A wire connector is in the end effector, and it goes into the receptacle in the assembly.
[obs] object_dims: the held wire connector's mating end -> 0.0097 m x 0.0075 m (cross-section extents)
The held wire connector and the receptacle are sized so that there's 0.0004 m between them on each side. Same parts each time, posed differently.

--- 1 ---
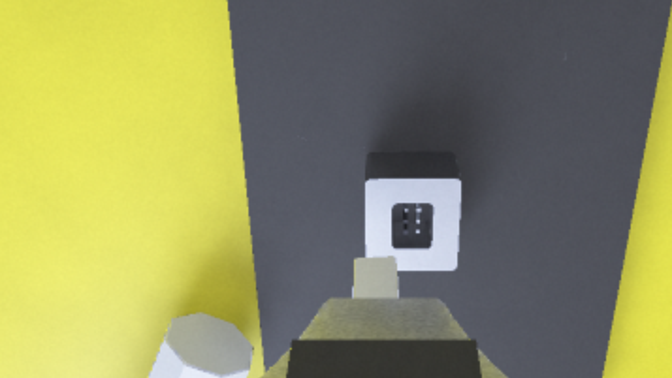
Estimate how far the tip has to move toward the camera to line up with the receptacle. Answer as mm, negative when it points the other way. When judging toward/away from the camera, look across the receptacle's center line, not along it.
-2.0
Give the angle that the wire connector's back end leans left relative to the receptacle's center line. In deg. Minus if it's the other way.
-1
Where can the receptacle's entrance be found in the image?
[412, 226]

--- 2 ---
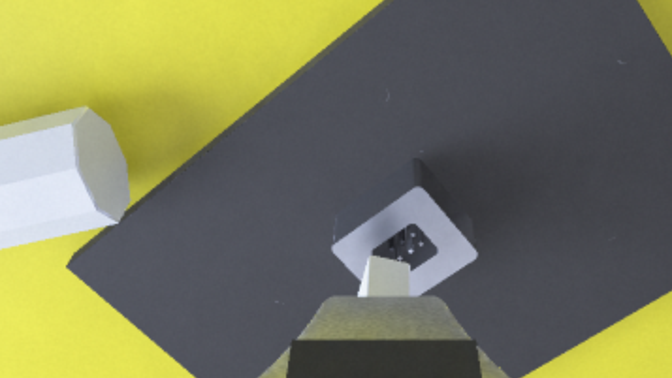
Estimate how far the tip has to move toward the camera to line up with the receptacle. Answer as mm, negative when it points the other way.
0.7
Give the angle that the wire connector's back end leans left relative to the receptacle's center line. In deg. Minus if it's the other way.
1
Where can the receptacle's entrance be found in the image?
[404, 251]

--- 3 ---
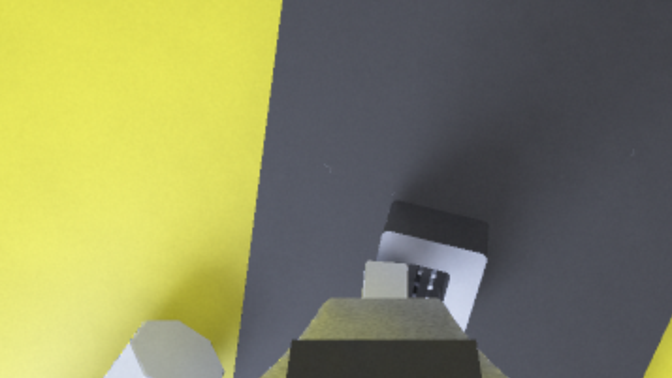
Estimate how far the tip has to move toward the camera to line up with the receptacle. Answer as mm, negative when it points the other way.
-0.6
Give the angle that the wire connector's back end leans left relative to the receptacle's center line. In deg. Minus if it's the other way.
-6
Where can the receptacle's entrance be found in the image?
[422, 292]

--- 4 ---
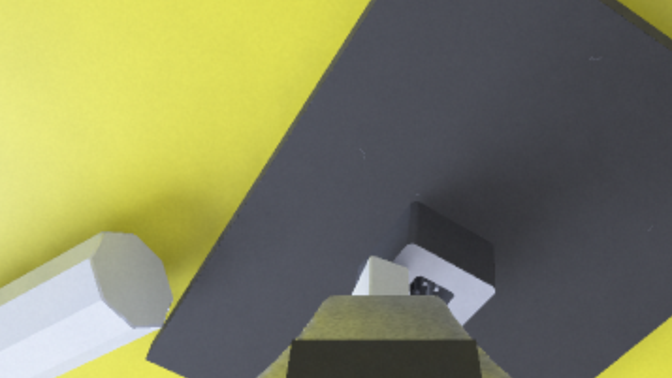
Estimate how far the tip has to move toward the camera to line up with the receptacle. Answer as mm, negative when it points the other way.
-4.4
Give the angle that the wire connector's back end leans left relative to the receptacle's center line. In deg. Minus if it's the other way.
-4
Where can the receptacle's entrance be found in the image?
[421, 301]

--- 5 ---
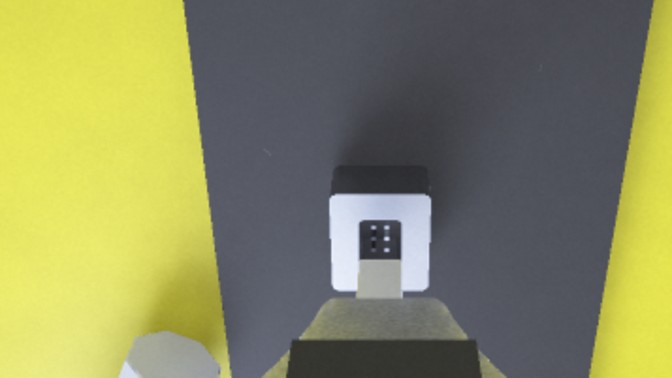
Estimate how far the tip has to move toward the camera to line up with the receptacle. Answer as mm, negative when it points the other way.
0.0
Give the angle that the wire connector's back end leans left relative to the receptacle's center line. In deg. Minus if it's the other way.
0
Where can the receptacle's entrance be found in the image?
[380, 244]

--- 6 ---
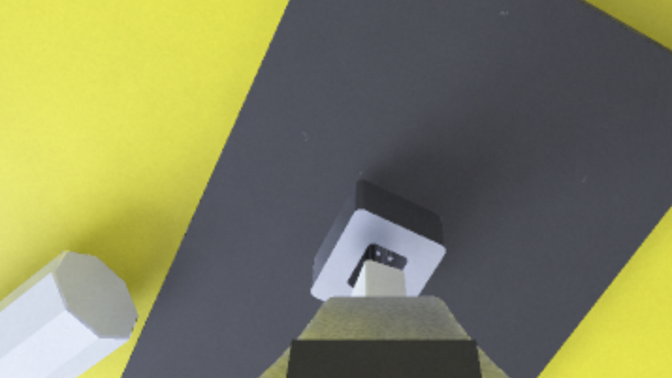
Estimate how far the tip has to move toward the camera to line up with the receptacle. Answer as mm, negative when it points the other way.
-2.1
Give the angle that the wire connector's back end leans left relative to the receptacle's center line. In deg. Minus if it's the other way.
-1
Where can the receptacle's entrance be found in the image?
[377, 271]

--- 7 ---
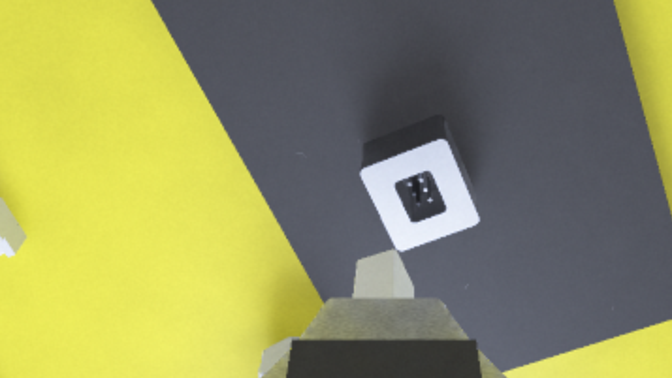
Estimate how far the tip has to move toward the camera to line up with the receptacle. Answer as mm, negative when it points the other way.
-0.7
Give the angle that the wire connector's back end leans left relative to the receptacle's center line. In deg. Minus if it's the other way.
2
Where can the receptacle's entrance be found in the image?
[420, 197]

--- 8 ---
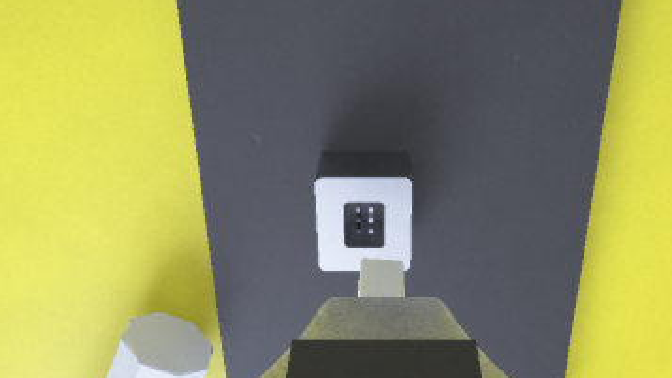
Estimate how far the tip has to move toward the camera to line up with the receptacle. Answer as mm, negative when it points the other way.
-0.8
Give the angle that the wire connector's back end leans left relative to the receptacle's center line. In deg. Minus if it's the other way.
0
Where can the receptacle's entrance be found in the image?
[364, 225]
